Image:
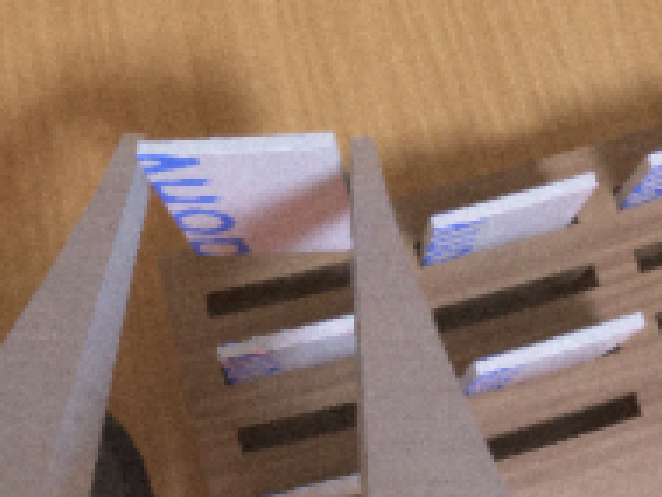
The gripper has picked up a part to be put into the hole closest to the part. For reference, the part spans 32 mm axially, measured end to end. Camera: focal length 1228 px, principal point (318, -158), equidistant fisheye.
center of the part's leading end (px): (282, 246)
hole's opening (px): (290, 287)
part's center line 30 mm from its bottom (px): (235, 151)
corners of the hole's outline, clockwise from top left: (203, 293), (370, 254), (377, 278), (209, 318)
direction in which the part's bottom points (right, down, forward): [0.16, 0.65, 0.74]
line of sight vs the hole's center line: 11.4°
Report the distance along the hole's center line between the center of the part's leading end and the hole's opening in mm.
Can't tell exactly from nearly end-on: roughly 10 to 30 mm. A side view would settle it.
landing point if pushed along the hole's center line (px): (284, 265)
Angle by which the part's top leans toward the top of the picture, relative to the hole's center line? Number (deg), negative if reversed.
9.3
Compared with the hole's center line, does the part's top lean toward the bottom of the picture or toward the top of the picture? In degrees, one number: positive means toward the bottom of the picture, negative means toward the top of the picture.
-9.3
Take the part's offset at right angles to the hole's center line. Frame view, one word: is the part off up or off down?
up
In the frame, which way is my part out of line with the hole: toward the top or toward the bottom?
top
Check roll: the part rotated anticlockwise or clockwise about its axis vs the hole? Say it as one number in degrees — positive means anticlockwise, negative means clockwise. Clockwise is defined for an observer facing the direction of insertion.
-14.2
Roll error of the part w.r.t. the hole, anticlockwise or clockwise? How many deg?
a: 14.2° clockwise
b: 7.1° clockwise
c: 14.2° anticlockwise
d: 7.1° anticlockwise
a
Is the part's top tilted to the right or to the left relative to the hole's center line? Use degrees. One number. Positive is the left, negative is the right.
9.2
